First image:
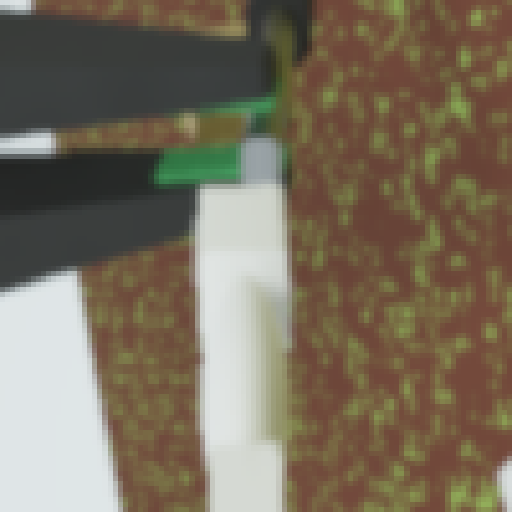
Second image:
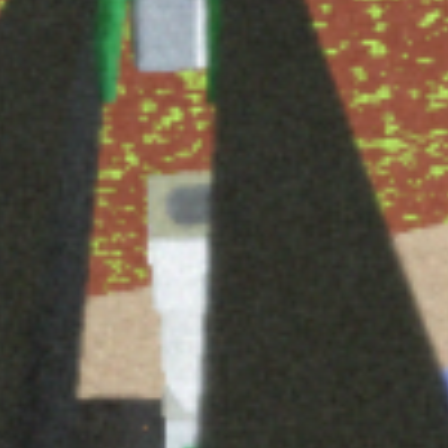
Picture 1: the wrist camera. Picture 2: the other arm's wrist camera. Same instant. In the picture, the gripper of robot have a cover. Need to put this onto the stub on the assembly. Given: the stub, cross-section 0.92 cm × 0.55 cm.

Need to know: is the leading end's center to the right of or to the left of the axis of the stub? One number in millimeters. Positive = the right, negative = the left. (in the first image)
-1.1
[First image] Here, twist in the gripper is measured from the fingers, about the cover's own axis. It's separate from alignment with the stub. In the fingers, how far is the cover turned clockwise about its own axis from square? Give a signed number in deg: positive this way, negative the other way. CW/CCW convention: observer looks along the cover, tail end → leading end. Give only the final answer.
0
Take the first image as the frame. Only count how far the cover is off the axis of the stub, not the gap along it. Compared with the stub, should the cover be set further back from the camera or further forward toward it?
Further back
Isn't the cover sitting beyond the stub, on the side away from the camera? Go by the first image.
No
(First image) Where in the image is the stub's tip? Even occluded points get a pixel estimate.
(260, 166)
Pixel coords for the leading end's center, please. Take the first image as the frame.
(243, 235)
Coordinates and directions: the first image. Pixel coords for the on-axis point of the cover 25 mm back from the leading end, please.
(244, 335)
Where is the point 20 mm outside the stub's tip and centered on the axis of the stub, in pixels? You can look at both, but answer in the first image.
(252, 229)
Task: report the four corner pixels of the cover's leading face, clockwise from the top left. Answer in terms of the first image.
(199, 186), (283, 183), (285, 282), (204, 285)
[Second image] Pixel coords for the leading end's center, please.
(204, 204)
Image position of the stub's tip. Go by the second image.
(171, 53)
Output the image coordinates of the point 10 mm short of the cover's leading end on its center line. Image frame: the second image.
(204, 245)
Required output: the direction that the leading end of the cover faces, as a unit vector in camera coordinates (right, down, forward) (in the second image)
[0.01, -0.73, -0.69]
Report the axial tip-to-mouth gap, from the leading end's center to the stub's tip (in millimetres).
28.0
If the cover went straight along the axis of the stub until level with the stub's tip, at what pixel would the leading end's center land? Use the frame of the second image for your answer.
(200, 55)
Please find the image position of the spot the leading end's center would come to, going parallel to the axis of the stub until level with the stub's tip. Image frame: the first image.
(255, 145)
